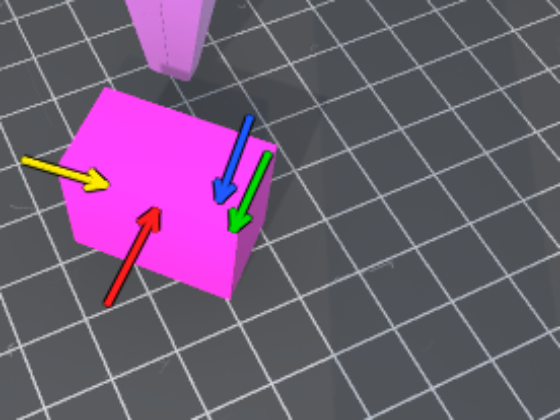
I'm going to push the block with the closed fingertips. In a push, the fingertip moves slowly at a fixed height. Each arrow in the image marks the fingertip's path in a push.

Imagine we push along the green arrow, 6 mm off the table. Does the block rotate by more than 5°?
Yes
